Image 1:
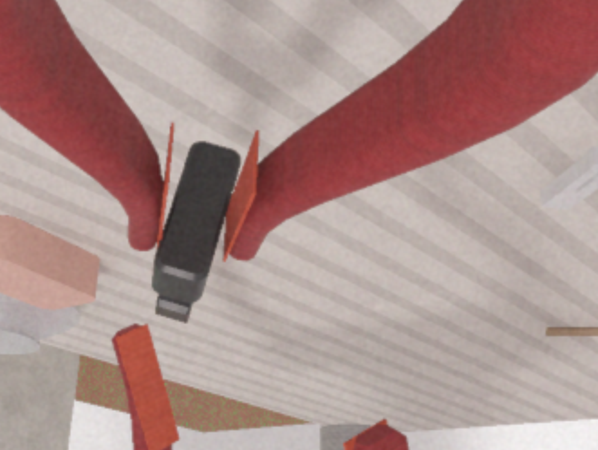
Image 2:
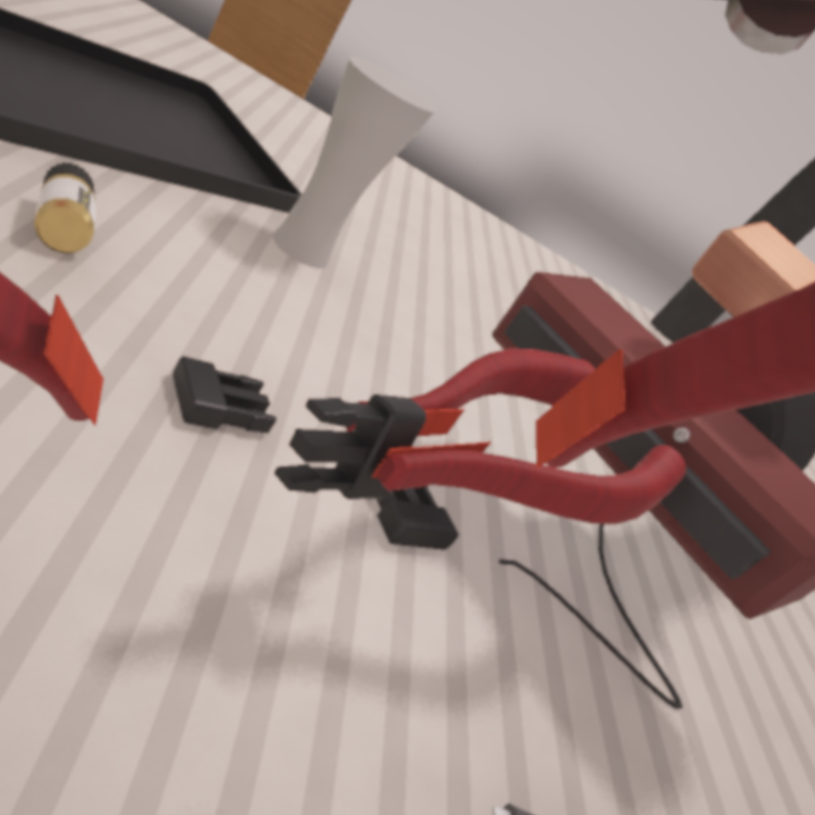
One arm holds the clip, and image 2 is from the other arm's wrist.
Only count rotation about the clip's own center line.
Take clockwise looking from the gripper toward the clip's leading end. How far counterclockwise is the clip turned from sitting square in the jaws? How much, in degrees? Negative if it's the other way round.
-12
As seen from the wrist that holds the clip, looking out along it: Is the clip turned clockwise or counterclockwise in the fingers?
clockwise
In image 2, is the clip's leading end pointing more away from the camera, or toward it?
toward
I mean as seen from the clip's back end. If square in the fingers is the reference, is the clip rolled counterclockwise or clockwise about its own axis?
clockwise
